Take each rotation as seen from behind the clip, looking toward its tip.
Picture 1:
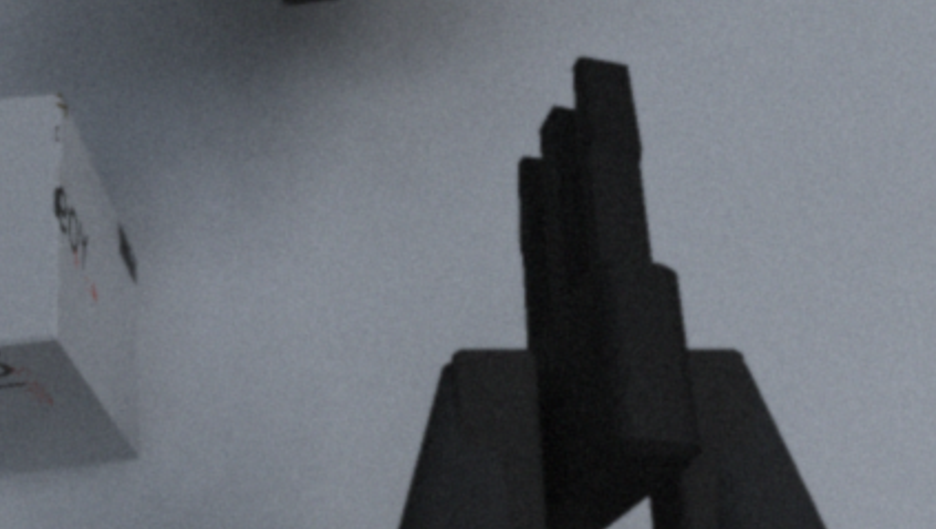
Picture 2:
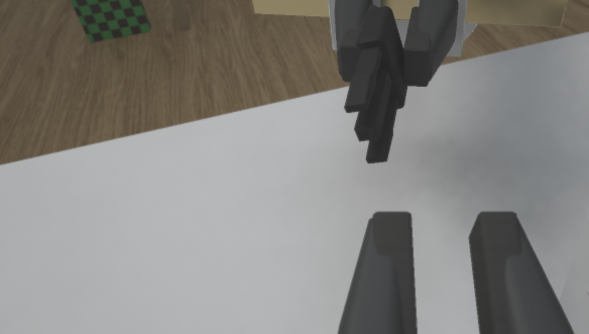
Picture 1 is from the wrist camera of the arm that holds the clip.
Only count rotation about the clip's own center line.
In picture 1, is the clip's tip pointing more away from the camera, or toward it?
Away
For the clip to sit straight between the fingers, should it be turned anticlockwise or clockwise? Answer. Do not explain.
Anticlockwise
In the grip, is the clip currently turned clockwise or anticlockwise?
Clockwise
